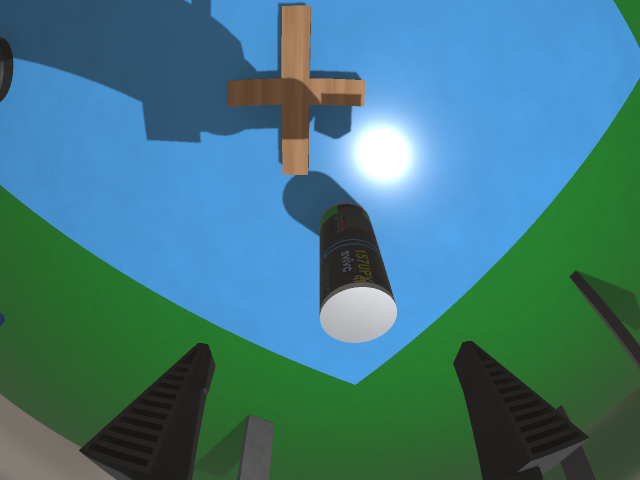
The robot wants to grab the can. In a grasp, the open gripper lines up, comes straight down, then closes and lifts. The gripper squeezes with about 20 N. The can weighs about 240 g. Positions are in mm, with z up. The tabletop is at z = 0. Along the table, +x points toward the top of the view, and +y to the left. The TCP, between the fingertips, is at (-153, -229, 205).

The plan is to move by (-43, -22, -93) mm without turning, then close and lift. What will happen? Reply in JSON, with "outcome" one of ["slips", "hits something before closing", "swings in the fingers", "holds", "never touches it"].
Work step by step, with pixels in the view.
Open fingertips: (286, 294) and (429, 293)
Their height above the table: 112 mm
Way in: clear.
The fingers overlap it by 22 mm from their tips.
Width at the pads: 52 mm
Once gripped, the pads press on it head-on.
Weight: about 240 g
Center of mass: (350, 262), 2 mm horizontally from the middle of where it's gripped
The pads can hold that.
Answer: {"outcome": "holds"}
